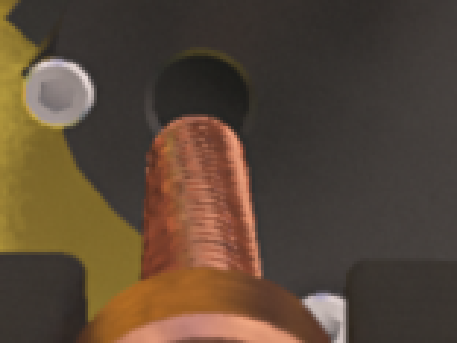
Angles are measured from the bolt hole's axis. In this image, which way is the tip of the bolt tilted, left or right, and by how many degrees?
Left, 4 degrees
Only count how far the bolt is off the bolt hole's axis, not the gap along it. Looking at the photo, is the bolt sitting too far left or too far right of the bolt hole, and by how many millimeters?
Too far right, 0.6 mm
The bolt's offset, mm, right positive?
0.6 mm
